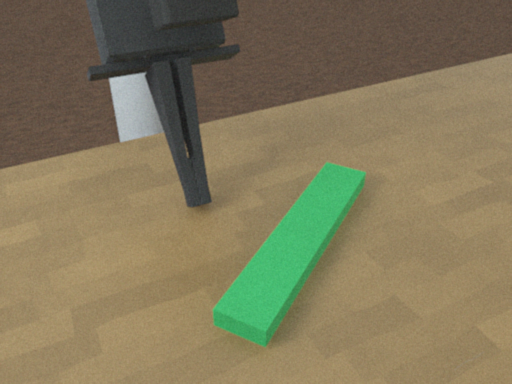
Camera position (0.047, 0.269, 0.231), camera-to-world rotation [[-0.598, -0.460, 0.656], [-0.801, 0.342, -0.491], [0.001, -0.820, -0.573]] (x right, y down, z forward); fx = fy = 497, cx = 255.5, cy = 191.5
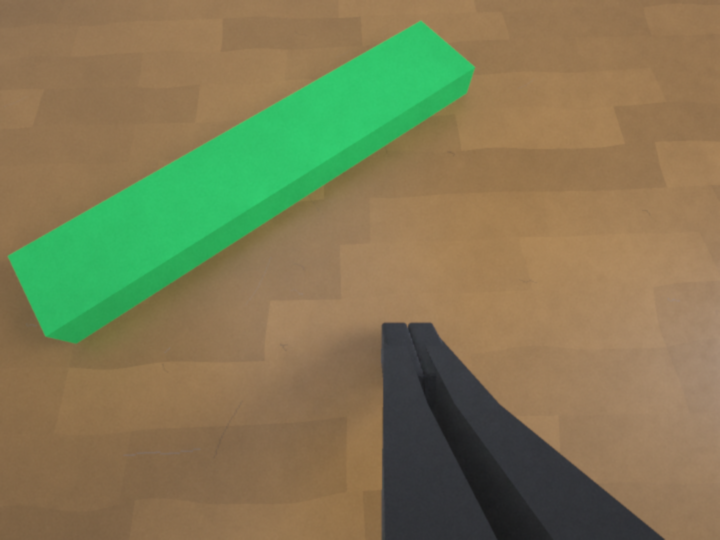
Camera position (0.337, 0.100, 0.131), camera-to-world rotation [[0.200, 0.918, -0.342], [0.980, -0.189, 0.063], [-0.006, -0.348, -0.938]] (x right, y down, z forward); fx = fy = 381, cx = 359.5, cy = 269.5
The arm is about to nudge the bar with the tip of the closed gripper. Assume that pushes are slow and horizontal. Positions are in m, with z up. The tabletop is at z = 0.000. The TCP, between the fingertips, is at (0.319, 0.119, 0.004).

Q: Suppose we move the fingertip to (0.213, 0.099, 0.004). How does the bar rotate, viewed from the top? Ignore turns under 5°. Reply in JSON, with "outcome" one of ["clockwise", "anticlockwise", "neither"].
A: {"outcome": "anticlockwise"}
